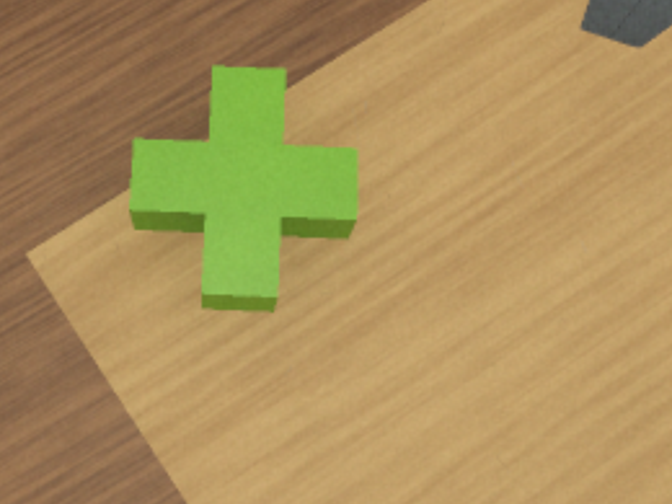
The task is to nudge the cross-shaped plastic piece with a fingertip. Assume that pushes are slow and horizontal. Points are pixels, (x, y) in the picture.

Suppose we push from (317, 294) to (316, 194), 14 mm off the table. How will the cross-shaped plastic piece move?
It slides, and turns counterclockwise by about 20° (seen from above).
